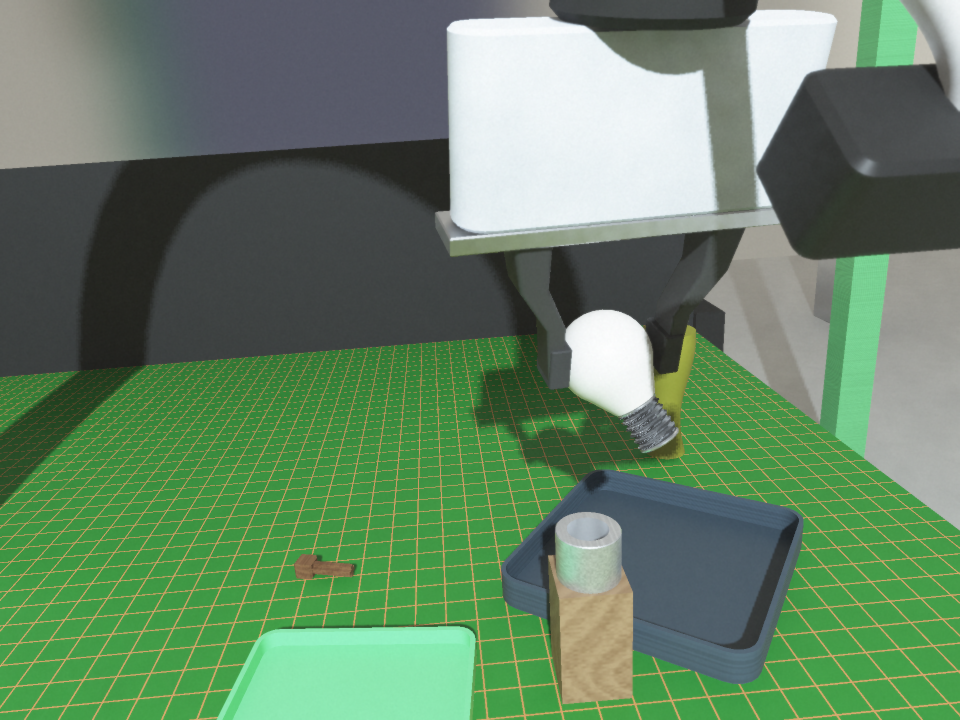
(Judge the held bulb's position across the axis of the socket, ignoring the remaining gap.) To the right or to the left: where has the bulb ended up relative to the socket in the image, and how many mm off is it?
To the right, 28 mm
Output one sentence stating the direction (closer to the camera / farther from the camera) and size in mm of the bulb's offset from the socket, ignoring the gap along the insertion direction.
The bulb is 15 mm closer to the camera.
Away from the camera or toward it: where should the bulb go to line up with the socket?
Away from it
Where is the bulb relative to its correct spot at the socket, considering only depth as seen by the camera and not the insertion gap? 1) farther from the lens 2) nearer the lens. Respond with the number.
2
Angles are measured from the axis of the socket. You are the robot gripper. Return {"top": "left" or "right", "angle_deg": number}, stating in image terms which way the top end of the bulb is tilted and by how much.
{"top": "left", "angle_deg": 33}
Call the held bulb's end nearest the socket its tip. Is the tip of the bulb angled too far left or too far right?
Too far right
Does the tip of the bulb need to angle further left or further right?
Further left
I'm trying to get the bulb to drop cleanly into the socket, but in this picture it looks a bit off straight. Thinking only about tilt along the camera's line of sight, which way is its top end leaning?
Away from the camera
